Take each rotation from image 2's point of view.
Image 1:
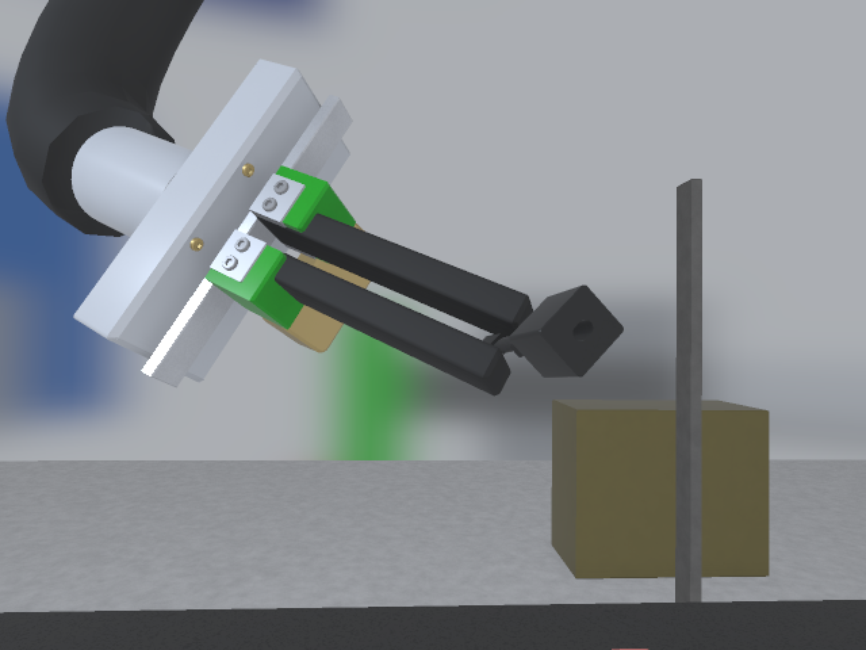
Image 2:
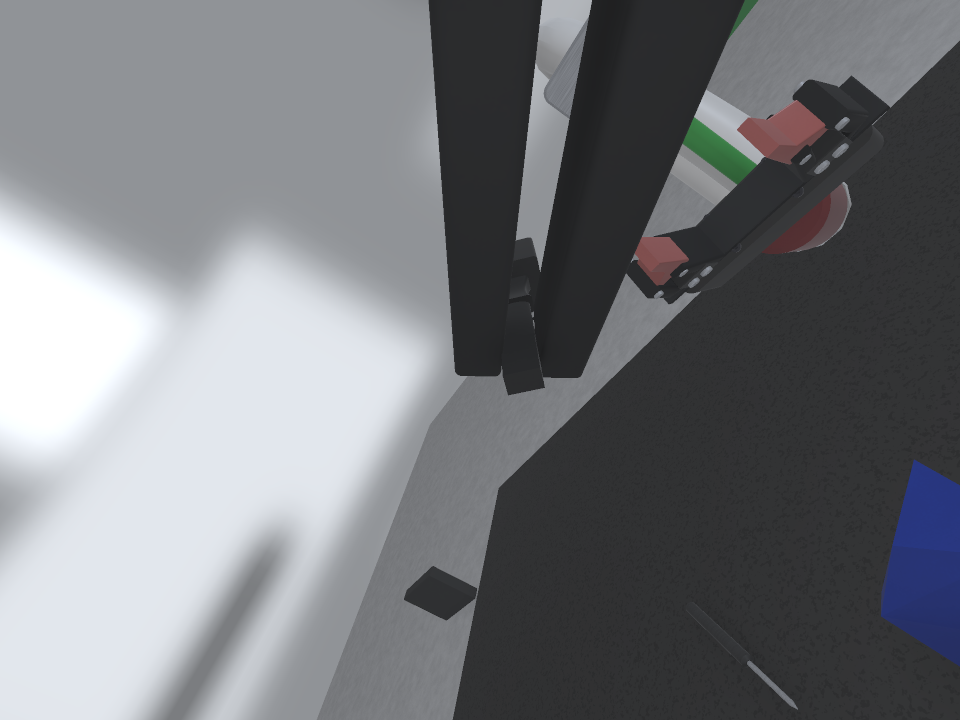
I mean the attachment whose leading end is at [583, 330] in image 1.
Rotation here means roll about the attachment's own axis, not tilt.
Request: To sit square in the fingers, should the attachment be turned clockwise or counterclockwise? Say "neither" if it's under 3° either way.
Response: Clockwise
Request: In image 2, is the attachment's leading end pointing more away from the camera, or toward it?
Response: Away
